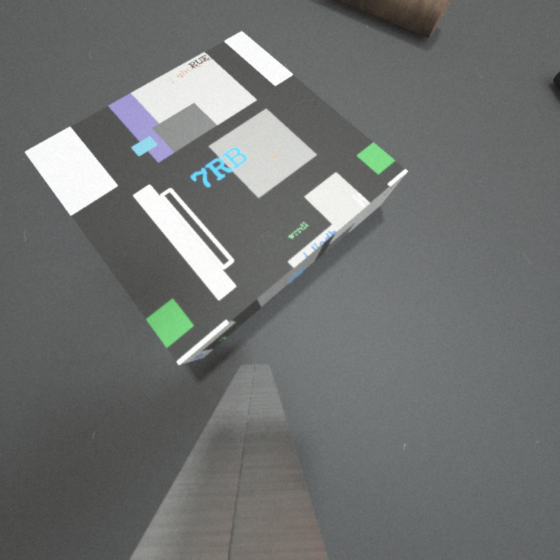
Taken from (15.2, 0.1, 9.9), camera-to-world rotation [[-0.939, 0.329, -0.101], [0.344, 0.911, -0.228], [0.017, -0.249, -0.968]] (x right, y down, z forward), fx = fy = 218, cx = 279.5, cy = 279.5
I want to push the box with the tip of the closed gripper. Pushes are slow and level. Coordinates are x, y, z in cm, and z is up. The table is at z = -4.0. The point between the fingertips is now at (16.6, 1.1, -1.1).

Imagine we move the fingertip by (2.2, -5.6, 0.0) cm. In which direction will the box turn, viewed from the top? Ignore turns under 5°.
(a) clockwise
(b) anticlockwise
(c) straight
a

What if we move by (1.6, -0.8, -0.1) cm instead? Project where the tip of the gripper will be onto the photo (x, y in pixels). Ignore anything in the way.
(218, 361)

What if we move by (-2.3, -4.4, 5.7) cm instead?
(263, 206)

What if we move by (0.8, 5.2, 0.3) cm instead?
(276, 505)
